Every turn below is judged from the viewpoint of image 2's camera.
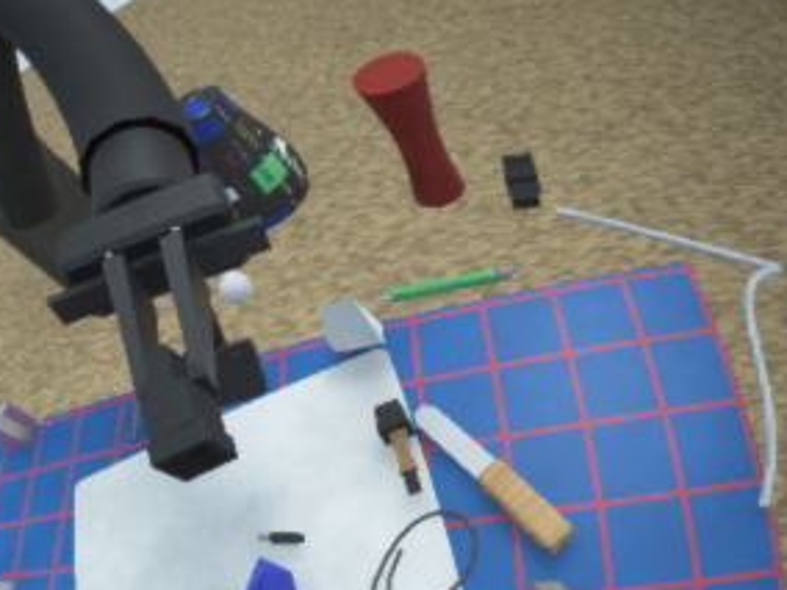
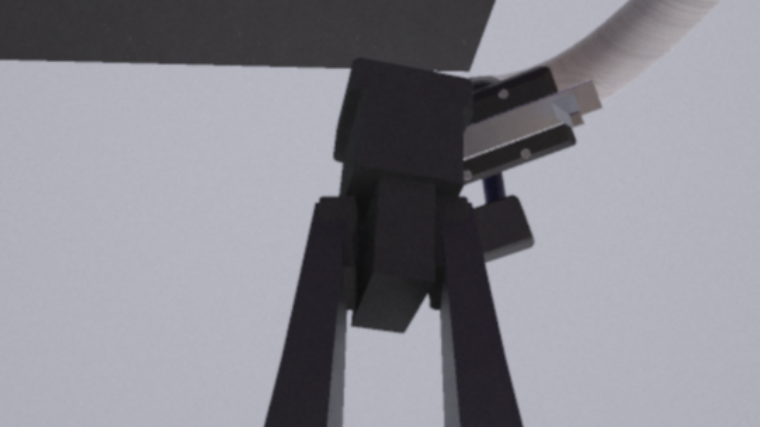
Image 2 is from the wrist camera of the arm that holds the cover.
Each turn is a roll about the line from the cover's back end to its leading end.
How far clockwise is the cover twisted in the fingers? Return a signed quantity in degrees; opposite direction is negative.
12
